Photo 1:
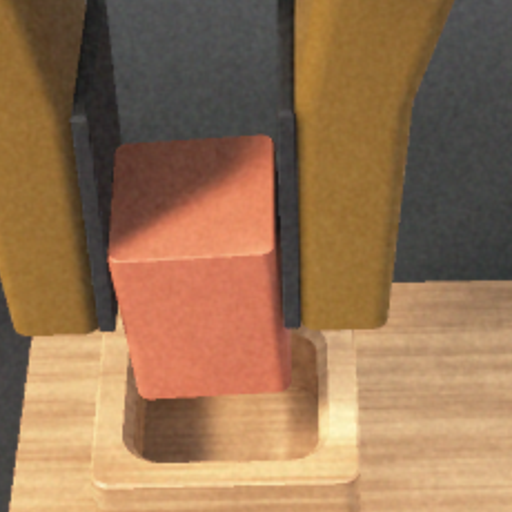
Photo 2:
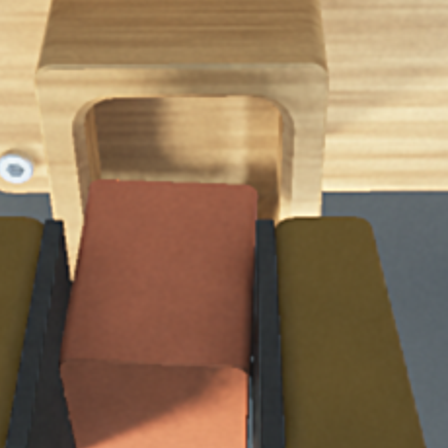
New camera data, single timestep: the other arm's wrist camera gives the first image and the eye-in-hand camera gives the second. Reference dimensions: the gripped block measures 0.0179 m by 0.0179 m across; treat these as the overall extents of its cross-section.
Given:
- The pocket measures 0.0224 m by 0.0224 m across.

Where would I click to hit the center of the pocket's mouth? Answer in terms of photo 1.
[226, 388]
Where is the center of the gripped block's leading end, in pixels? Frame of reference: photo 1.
[215, 337]
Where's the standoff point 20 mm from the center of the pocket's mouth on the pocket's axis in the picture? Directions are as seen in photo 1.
[218, 261]
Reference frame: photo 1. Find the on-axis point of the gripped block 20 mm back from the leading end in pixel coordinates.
[195, 219]
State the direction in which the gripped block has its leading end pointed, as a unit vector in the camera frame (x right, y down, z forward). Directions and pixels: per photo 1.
[0.09, 0.56, 0.82]
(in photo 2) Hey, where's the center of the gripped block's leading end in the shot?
[175, 237]
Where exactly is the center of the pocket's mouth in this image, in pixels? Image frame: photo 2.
[185, 184]
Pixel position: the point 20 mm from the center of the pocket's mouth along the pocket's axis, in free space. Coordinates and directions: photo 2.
[180, 304]
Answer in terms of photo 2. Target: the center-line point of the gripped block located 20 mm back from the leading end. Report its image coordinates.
[160, 386]
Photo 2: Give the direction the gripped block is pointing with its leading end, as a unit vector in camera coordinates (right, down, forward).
[0.05, -0.80, 0.60]
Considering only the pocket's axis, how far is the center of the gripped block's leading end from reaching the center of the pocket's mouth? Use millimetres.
8.8 mm
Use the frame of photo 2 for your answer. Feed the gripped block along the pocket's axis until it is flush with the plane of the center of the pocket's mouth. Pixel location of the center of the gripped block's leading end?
[178, 187]
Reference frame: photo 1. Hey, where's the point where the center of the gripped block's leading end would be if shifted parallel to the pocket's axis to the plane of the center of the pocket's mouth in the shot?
[219, 391]
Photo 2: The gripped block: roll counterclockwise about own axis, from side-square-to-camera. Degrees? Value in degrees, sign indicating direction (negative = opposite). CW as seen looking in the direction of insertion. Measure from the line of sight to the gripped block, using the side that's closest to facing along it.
6.2
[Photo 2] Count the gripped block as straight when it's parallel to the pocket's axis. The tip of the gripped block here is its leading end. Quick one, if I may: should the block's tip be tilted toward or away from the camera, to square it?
Away
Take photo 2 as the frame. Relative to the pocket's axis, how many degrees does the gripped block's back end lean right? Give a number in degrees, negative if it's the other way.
-2.6
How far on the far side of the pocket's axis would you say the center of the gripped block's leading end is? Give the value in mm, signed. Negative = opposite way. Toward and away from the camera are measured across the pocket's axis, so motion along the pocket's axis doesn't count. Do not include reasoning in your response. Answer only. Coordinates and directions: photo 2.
0.5
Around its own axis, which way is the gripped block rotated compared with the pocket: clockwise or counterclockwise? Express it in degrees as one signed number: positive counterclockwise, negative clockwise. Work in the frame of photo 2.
-0.4
